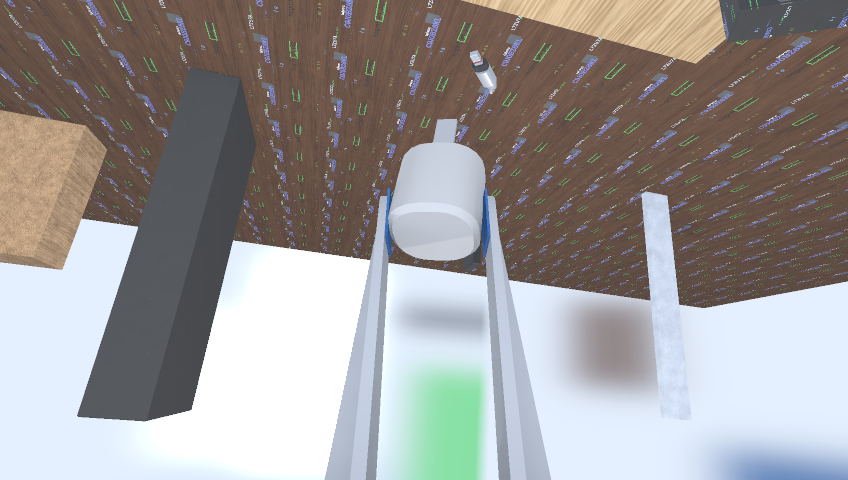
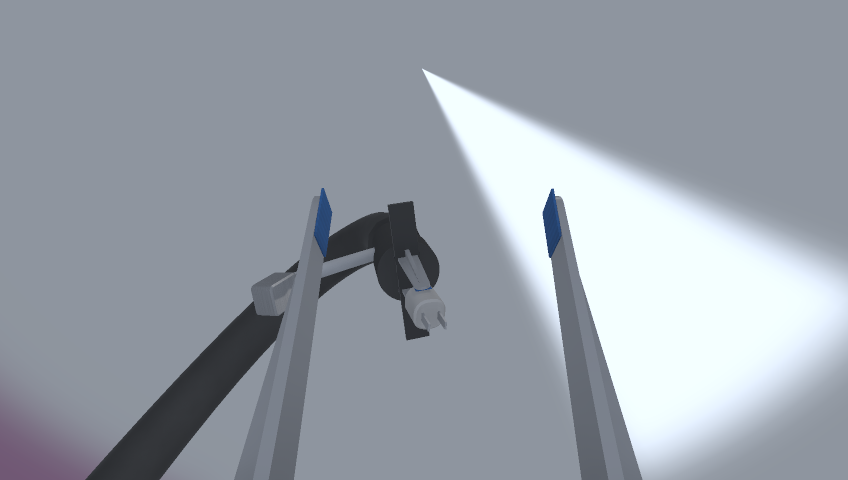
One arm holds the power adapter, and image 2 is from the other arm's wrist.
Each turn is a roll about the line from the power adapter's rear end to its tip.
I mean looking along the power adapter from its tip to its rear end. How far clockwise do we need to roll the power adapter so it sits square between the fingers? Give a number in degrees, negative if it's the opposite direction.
-9
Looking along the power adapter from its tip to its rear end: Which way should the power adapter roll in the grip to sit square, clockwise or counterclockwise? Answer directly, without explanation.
Counterclockwise
